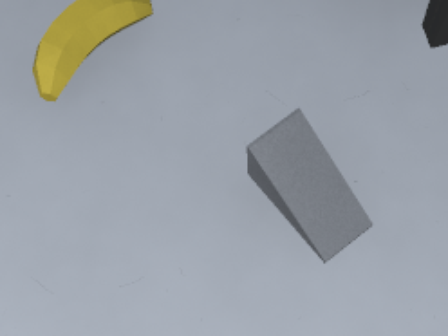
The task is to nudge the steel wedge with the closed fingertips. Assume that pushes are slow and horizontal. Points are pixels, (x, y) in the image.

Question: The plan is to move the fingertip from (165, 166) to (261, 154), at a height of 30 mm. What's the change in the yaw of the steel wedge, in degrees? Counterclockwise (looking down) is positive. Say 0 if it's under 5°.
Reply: -12
